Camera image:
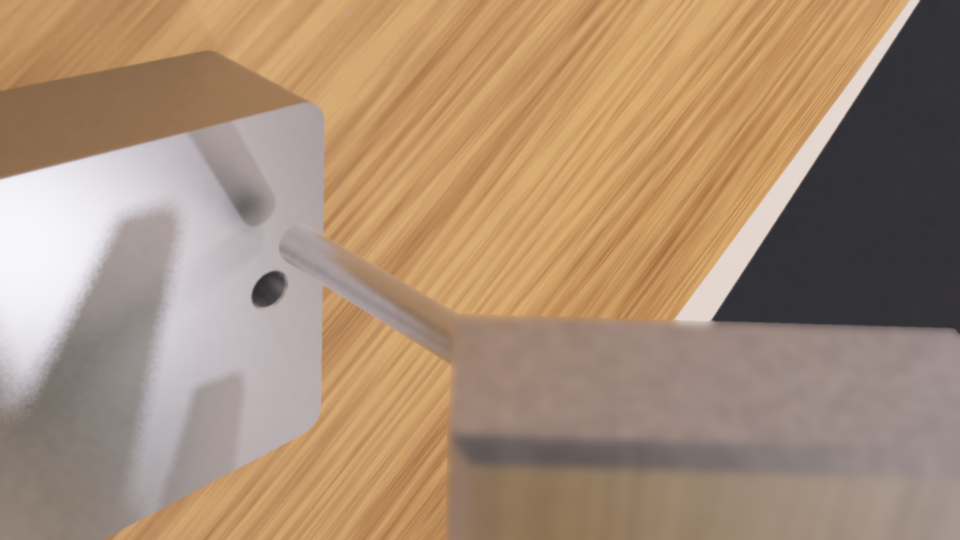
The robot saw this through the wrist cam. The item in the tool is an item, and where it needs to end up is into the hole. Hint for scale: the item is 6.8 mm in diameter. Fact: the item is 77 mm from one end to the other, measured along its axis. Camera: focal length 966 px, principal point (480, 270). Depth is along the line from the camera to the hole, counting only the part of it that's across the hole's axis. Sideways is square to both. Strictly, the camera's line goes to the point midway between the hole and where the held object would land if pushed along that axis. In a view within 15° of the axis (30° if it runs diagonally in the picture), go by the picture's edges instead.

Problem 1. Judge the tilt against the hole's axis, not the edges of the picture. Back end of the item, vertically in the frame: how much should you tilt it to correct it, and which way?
1.8°, down
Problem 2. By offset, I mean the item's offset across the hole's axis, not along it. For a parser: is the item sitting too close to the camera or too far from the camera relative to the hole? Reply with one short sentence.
It is too close to the camera.
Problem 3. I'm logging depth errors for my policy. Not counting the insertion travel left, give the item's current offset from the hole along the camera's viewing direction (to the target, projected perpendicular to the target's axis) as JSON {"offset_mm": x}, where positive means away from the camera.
{"offset_mm": -9.2}
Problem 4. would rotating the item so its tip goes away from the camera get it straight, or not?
no
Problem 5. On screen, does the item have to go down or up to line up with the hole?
Down
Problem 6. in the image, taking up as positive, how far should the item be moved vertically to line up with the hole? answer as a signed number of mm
-9.1 mm
